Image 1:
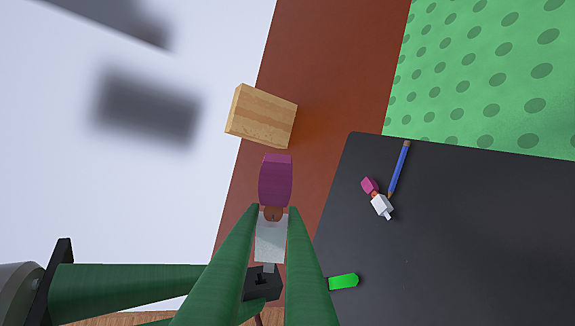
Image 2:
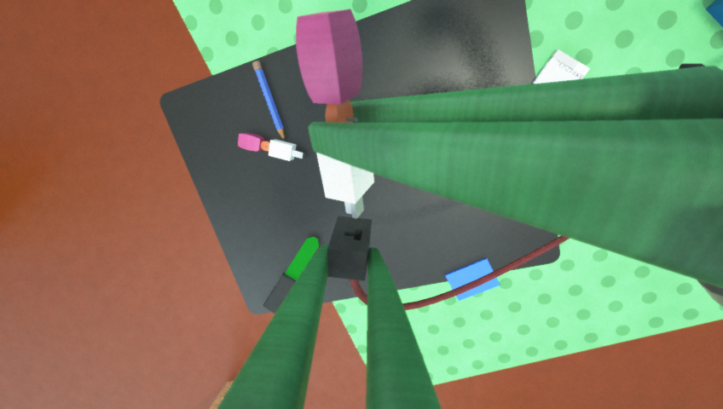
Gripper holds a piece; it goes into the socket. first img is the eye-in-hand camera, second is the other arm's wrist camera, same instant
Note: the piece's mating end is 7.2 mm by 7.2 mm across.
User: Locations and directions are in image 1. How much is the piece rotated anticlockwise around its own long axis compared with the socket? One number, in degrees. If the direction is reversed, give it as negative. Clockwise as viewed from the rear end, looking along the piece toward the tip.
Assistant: -21
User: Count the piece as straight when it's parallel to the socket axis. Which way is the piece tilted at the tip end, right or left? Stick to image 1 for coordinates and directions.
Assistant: Right
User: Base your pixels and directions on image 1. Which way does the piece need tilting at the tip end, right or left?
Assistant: Left
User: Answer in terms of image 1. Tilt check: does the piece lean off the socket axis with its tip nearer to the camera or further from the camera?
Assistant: Nearer
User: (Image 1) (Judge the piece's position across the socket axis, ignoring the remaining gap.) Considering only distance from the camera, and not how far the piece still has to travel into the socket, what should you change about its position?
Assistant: Move it closer to the camera
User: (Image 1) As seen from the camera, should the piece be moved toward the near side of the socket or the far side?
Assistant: near
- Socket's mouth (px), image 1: (260, 278)
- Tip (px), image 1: (268, 268)
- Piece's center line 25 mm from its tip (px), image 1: (271, 239)
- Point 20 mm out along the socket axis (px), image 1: (264, 259)
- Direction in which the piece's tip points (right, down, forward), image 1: [-0.09, 0.91, 0.40]
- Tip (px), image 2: (353, 213)
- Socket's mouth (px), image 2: (353, 234)
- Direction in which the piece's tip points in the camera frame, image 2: [0.10, 0.82, 0.56]
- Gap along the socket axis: 9.0 mm
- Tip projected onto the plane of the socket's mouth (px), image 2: (353, 228)
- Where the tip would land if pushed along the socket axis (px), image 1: (266, 276)
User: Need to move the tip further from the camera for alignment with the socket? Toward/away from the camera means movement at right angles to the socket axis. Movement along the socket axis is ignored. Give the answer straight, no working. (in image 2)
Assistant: No
